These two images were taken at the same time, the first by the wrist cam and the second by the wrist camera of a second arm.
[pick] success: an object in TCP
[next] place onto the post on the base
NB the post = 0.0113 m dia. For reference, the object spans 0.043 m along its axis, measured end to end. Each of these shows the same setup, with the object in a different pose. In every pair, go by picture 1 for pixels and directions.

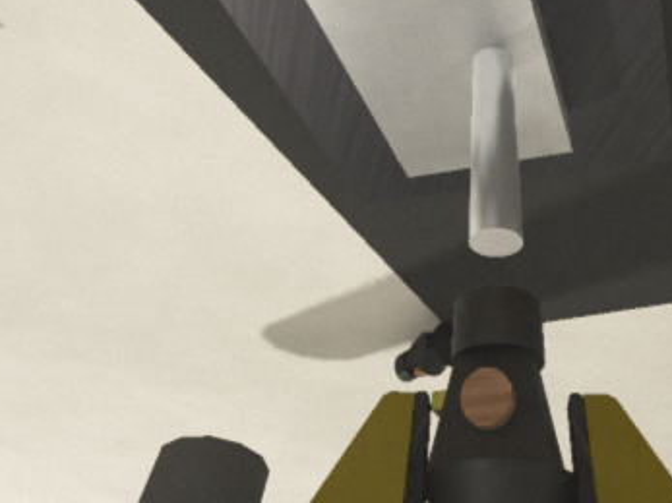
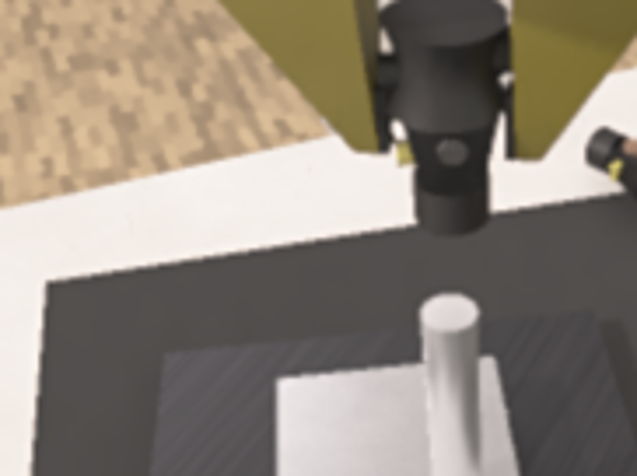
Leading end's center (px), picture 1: (497, 305)
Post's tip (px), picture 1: (495, 242)
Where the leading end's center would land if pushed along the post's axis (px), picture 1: (496, 218)

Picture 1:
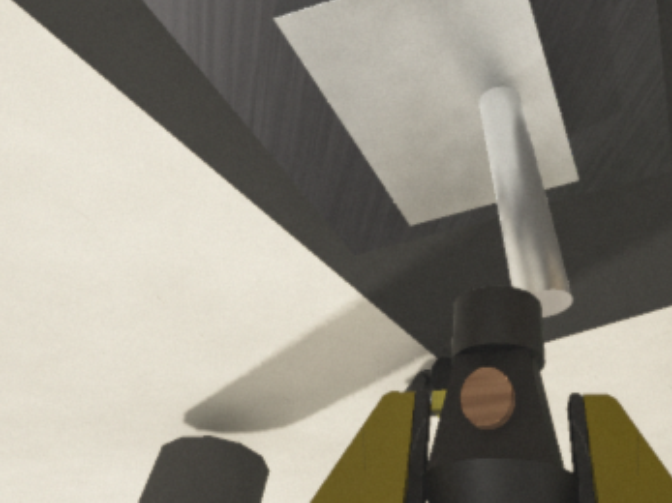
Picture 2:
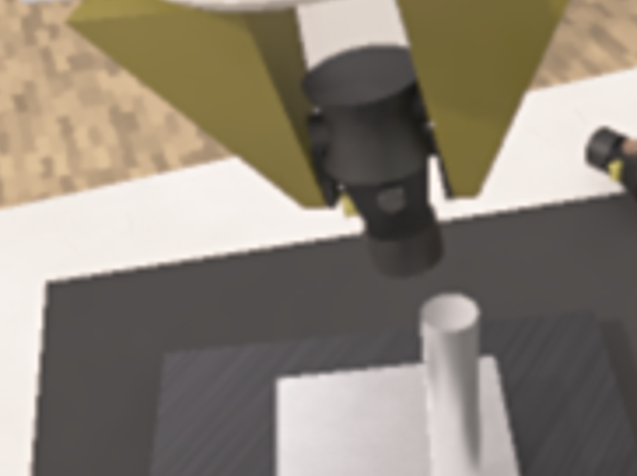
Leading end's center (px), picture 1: (497, 305)
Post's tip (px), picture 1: (544, 304)
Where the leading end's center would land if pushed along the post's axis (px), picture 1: (493, 280)

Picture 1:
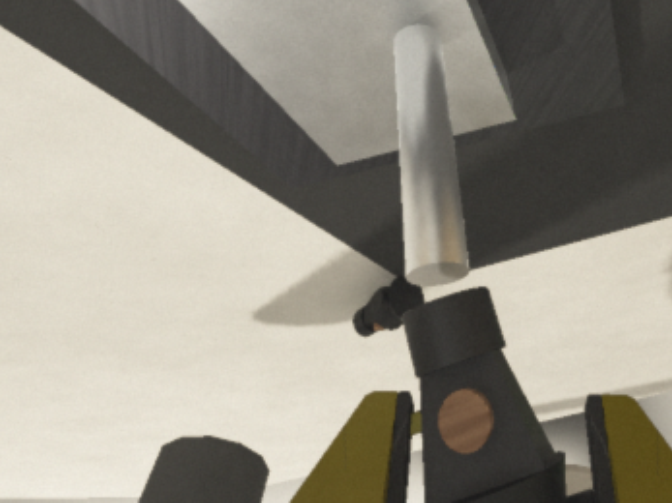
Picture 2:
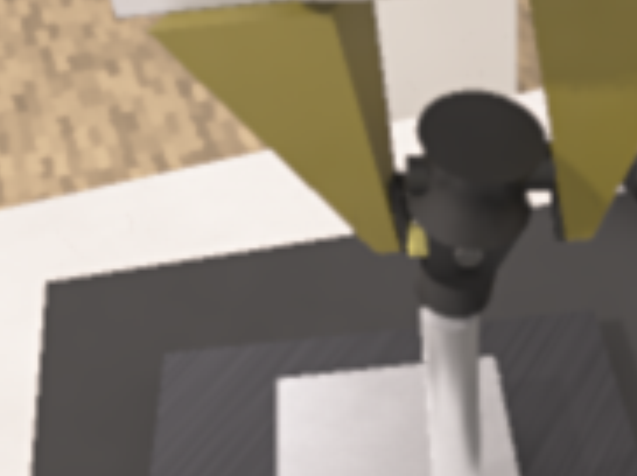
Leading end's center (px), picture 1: (445, 301)
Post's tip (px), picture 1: (438, 274)
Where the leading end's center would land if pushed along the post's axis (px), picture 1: (442, 271)
